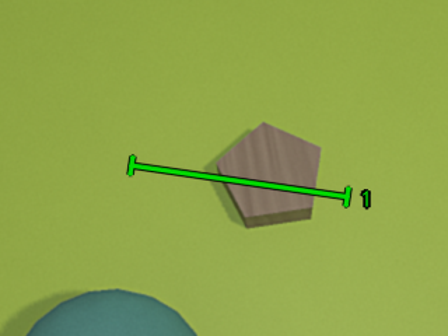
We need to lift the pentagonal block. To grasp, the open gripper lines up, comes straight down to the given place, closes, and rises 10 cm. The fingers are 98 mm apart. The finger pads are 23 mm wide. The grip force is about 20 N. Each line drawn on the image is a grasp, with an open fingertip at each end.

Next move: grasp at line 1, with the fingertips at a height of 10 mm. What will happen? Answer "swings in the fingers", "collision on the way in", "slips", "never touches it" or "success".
success
